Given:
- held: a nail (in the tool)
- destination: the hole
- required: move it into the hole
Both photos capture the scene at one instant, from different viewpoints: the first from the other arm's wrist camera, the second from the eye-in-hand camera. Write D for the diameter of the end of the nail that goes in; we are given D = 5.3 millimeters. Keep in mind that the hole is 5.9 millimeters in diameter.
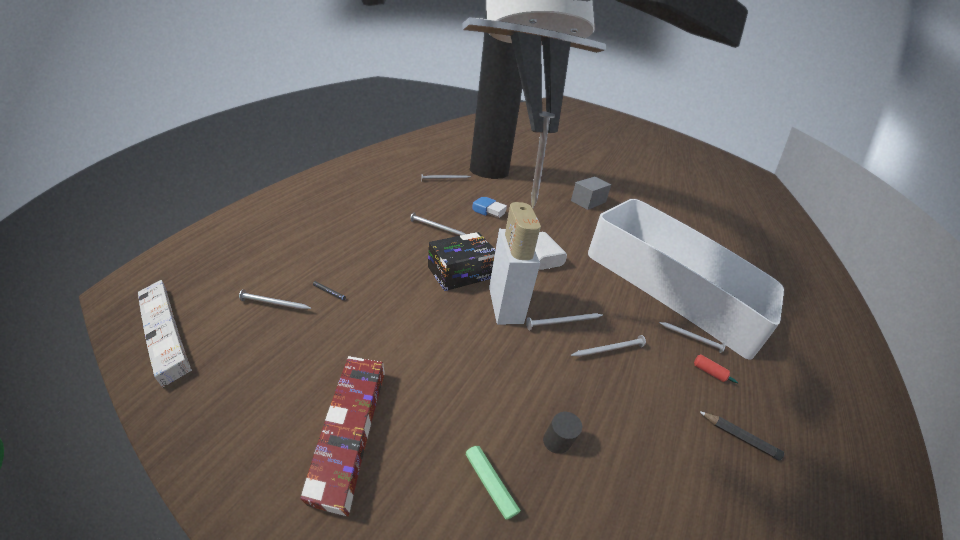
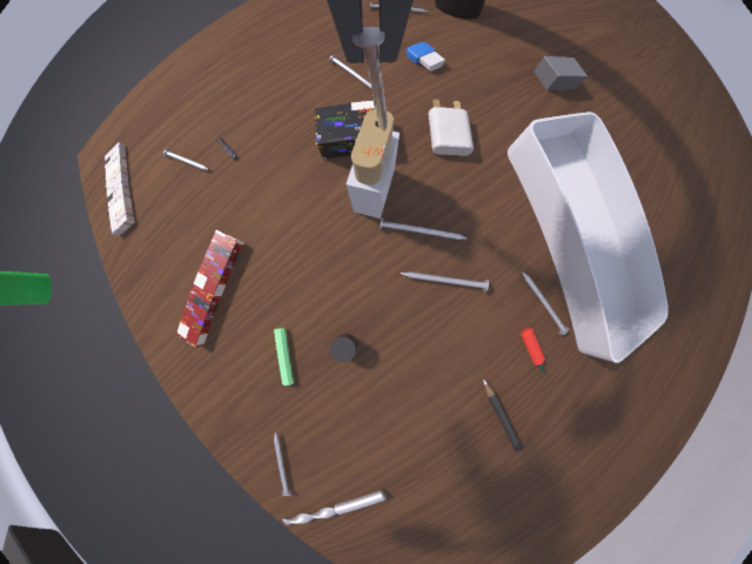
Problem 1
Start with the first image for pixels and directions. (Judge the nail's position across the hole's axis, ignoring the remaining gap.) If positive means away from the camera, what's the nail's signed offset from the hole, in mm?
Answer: -5.7 mm
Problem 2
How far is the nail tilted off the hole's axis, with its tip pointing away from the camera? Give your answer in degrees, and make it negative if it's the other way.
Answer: 6
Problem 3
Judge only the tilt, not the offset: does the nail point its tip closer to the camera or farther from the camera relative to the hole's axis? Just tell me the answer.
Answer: Farther
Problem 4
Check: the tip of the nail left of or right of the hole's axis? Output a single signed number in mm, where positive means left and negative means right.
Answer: -7.4
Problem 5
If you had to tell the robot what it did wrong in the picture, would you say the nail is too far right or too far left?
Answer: I'd say it's too far right.
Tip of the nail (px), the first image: (532, 208)
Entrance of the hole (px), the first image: (523, 208)
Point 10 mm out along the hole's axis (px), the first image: (525, 197)
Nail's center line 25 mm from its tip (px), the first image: (537, 180)
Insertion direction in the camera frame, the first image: [-0.12, 0.79, 0.60]
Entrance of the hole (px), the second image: (379, 123)
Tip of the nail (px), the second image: (384, 131)
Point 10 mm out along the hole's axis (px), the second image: (379, 114)
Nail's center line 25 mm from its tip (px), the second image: (380, 109)
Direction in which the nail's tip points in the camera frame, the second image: [0.10, -0.02, 1.00]
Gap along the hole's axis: 4.8 mm
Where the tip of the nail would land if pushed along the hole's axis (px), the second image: (384, 135)
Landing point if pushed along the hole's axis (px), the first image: (531, 213)
